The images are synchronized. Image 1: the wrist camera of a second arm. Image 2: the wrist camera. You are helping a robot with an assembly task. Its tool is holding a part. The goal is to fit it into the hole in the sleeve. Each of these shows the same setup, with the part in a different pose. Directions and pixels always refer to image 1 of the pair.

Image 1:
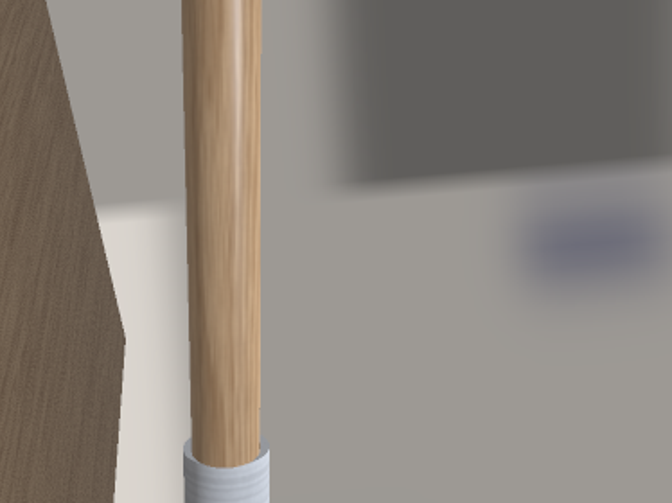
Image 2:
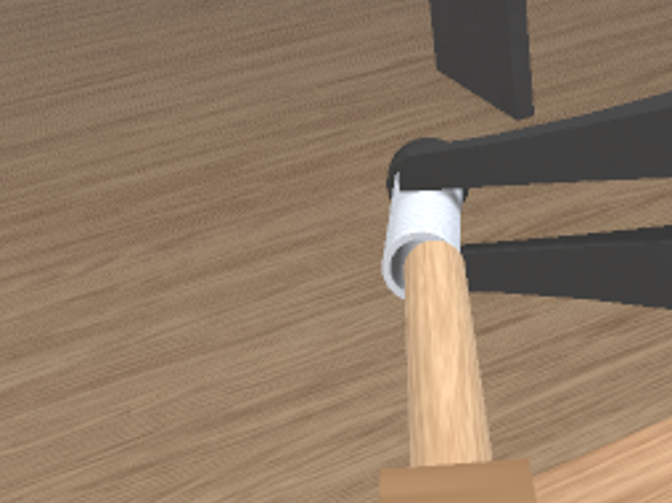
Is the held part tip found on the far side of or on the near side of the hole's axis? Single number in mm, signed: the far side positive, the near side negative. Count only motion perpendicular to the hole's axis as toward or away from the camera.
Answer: -2.1
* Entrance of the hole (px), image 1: (226, 446)
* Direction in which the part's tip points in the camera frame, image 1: [-0.01, 0.96, 0.29]

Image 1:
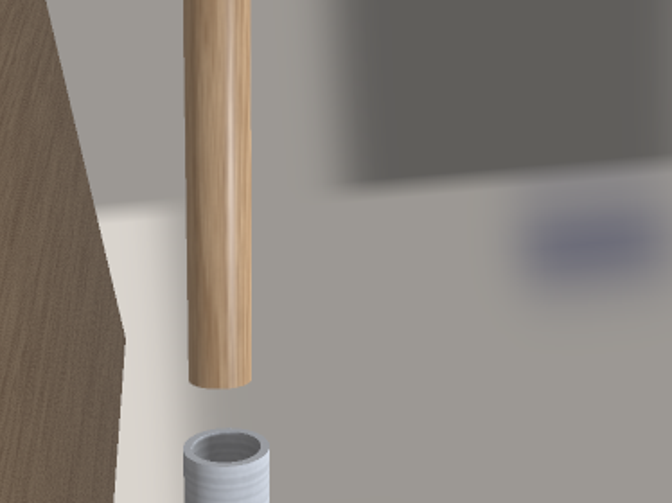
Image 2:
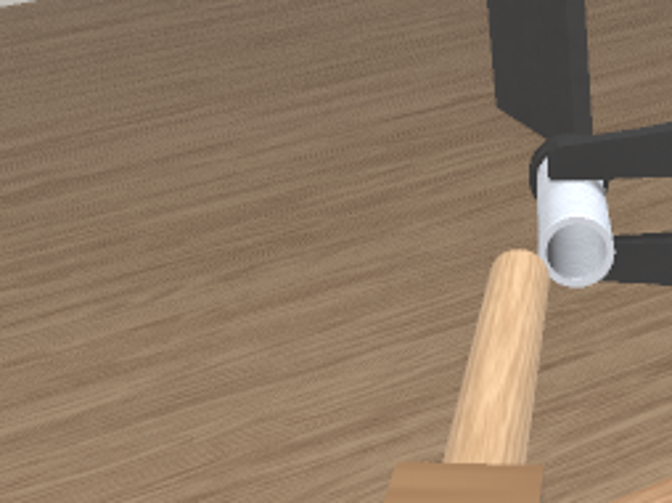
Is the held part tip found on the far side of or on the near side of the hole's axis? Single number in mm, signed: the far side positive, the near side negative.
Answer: 9.5
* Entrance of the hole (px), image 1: (226, 446)
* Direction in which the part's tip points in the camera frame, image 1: [0.00, 0.99, 0.16]

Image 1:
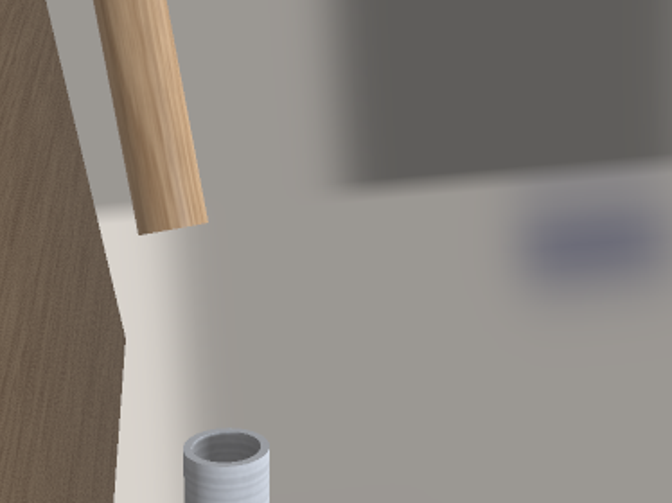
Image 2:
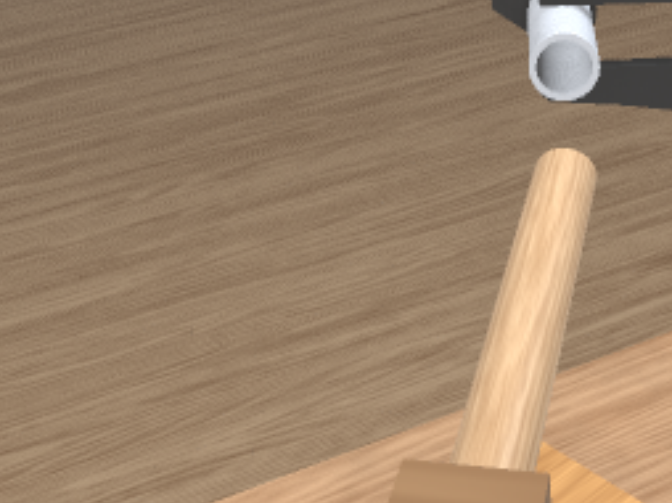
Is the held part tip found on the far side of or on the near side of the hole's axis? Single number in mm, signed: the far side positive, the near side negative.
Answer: 1.5
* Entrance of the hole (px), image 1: (226, 446)
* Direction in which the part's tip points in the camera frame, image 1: [0.18, 0.98, 0.06]

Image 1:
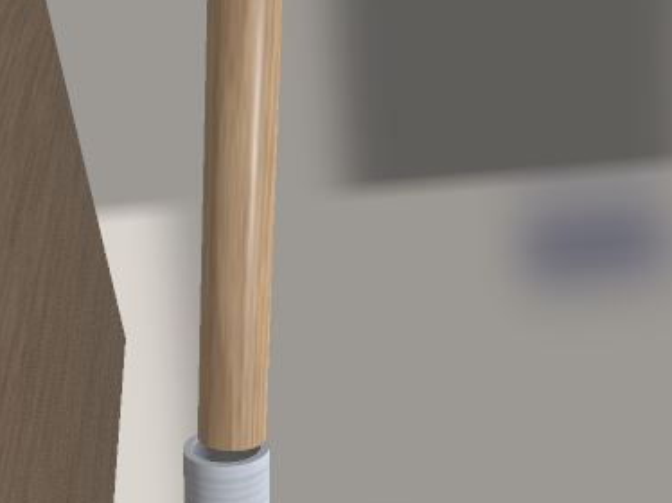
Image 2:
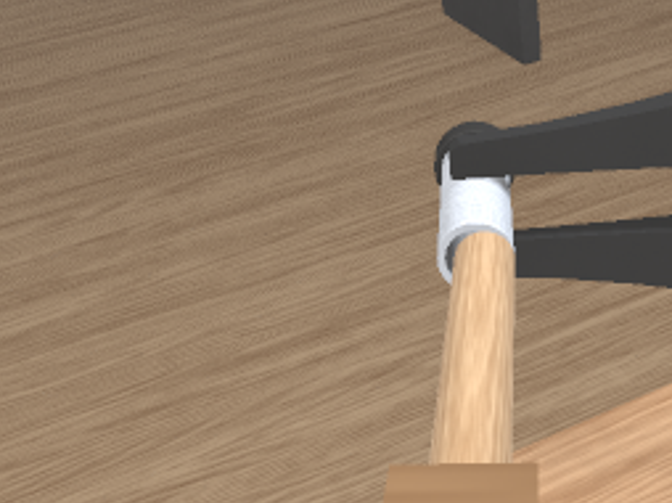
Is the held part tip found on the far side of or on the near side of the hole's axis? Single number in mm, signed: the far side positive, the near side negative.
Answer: -1.5
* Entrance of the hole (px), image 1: (226, 446)
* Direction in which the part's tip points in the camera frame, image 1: [-0.04, 0.98, 0.19]

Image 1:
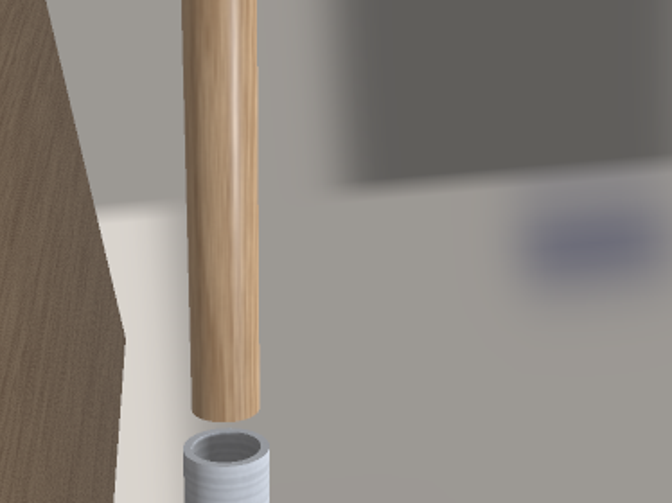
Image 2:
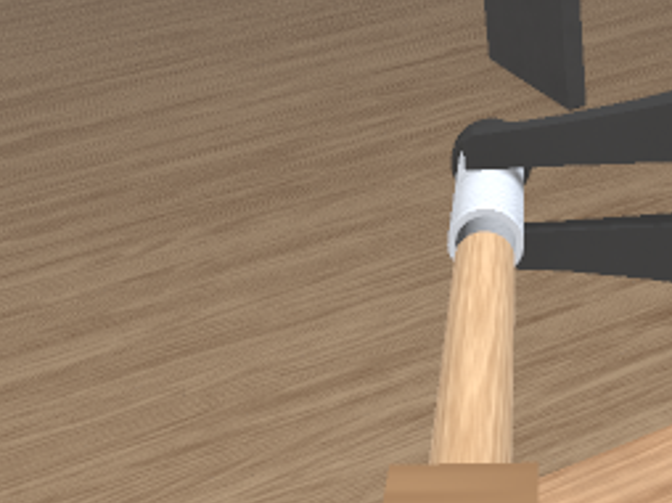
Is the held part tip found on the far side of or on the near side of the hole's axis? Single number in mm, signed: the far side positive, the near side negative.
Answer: 0.0
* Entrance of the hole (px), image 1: (226, 446)
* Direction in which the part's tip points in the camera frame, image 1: [0.00, 0.97, 0.23]

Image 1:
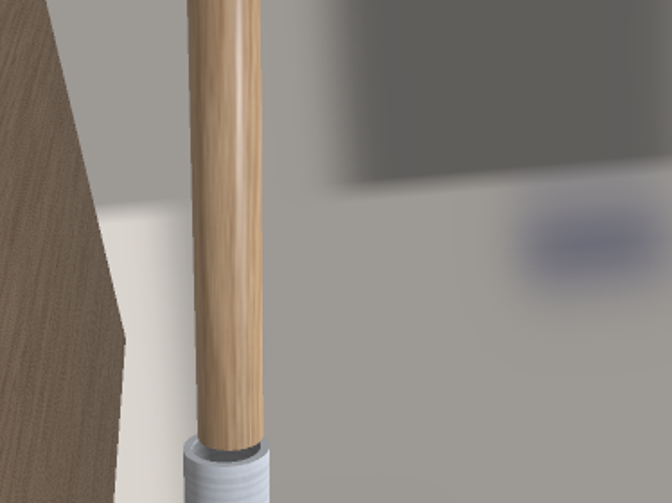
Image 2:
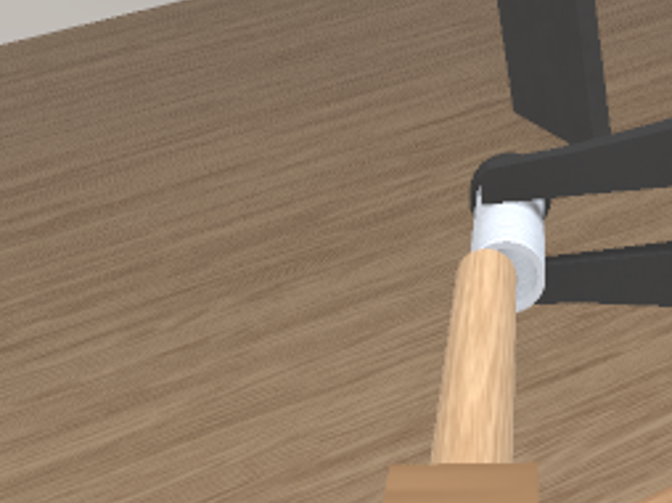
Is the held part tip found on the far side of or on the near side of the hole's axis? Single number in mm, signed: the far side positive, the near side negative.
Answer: 3.2
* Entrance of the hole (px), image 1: (226, 446)
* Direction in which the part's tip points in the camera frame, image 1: [0.00, 0.97, 0.23]
